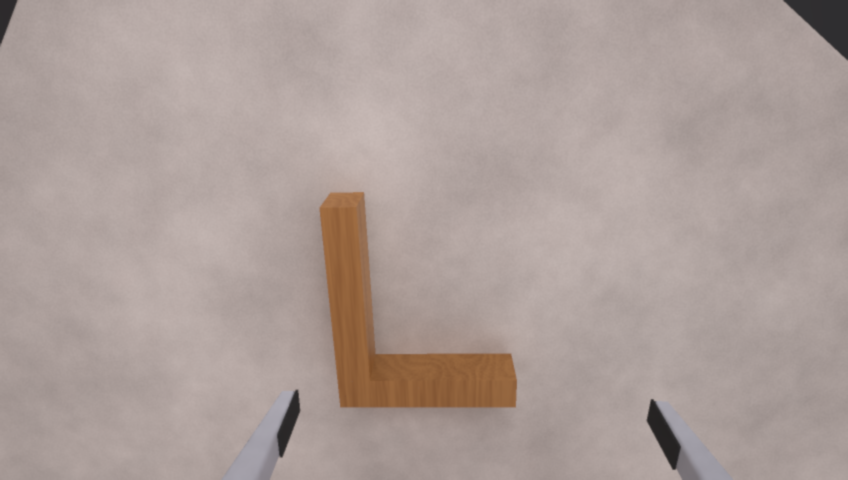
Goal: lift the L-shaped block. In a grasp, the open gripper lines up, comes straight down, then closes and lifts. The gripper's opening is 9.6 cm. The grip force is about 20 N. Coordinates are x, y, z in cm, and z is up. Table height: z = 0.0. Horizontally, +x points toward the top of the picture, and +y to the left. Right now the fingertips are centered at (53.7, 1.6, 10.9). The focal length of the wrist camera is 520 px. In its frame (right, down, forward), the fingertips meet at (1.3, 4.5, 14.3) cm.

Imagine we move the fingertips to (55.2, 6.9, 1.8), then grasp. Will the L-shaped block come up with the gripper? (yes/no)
yes
